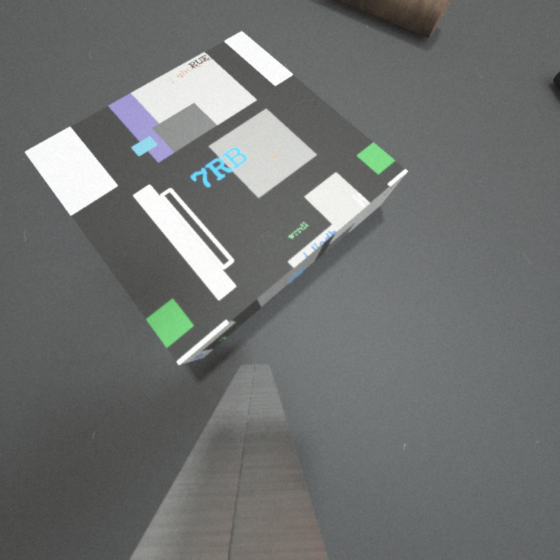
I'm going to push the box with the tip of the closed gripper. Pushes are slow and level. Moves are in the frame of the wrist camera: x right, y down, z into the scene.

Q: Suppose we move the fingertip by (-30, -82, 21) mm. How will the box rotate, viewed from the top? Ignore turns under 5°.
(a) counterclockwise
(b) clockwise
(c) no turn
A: b

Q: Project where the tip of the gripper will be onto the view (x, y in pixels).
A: (206, 207)

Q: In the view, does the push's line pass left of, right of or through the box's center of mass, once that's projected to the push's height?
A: Left of it
